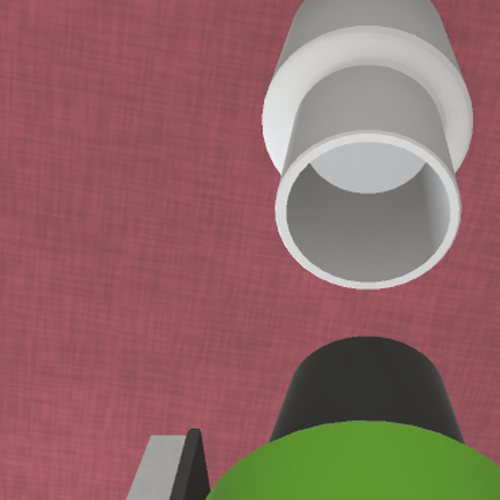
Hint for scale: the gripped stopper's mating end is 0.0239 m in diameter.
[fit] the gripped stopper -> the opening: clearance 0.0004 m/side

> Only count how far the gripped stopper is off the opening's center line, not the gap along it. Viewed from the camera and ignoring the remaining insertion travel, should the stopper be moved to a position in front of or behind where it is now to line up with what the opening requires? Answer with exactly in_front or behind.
in_front
